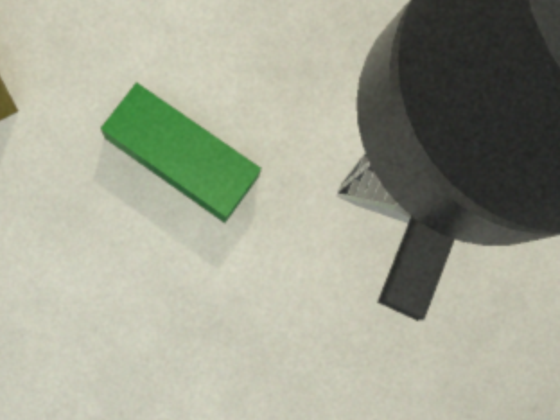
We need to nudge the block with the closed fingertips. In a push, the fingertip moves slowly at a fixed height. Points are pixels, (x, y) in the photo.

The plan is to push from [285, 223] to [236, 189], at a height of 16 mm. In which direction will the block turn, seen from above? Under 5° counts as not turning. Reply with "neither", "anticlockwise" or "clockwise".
neither
